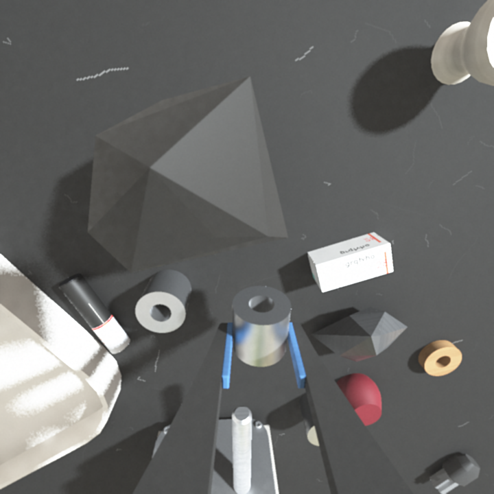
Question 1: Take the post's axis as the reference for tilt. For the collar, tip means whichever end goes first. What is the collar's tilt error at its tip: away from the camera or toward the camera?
The tip is off by 6.9° away from the camera.
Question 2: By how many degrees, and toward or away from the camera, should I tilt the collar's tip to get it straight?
6.9 degrees, toward the camera.
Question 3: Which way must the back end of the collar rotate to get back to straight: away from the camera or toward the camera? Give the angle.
Away from the camera, 6.9°
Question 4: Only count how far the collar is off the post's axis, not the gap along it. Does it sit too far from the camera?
Yes.
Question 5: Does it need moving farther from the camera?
No.
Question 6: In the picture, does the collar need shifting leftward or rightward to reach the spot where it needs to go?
It needs shifting leftward.
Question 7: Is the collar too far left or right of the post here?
right
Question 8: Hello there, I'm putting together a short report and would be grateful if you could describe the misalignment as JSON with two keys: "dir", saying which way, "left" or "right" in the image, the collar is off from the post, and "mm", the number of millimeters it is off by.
{"dir": "right", "mm": 7}
